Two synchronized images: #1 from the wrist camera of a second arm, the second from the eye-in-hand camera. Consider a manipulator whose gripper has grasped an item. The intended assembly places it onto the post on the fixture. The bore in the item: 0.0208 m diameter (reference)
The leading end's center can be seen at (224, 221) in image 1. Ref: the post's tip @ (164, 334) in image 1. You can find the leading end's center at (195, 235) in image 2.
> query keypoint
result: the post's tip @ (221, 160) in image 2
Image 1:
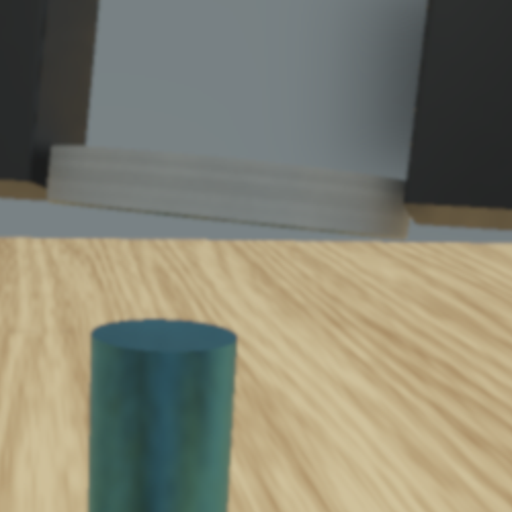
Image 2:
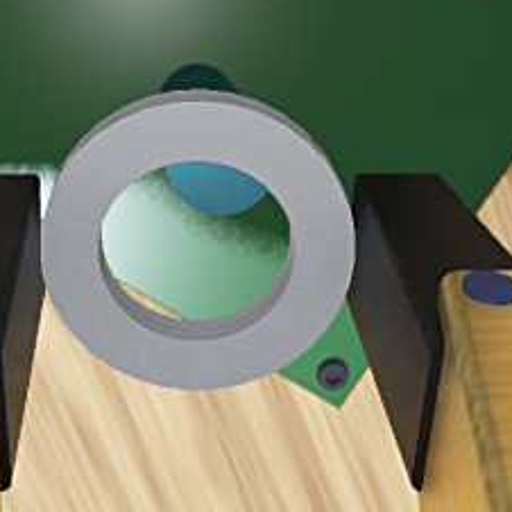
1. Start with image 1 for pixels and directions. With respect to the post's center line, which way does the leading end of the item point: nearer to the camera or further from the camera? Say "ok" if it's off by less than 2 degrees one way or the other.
nearer
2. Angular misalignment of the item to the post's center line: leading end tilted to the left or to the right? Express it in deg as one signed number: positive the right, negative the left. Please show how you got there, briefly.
Leading end at (224, 221)
10 mm back along its center line: (237, 111)
If it were straight, that would be at (230, 110)
The difference has a component of 8.1 px to the right
At about 11.06 px/mm, that's 8.1 / 11.06 = 0.7 mm
Its rear end leans asin(0.7 / 10) = 4° that way, so its leading end points to the left
=> -4
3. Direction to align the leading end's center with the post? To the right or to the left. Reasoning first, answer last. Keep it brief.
Leading end at (224, 221), post at (164, 334)
Gap along the axis ≈ 9.7 mm
Pushed straight on, it lands at (219, 323)
Its miss has a component of 54.5 px to the right
Scale that way ≈ 10.76 px/mm
Offset = 54.5 / 10.76 = 5.1 mm
=> left
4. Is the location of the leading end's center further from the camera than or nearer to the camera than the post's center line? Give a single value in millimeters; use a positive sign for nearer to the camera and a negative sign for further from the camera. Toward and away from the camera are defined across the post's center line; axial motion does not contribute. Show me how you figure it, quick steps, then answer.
Leading end at (224, 221), post at (164, 334)
Gap along the axis ≈ 9.7 mm
Pushed straight on, it lands at (219, 323)
Its miss has a component of 13.2 px further from the camera
Scale that way ≈ 2.34 px/mm
Offset = 13.2 / 2.34 = 5.6 mm
=> -5.6
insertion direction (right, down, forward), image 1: [-0.02, 0.95, 0.30]
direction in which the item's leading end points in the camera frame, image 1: [-0.10, 0.98, 0.18]
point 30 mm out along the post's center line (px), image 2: (247, 220)
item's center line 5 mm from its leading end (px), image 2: (196, 254)
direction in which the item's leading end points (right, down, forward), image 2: [0.04, -0.36, 0.93]
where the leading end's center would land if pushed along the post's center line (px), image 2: (191, 215)
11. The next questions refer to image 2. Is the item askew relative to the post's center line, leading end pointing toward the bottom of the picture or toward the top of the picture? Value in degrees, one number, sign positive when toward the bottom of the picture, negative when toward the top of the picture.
-8
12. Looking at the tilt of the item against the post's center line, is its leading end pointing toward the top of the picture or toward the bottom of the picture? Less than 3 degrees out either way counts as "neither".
up
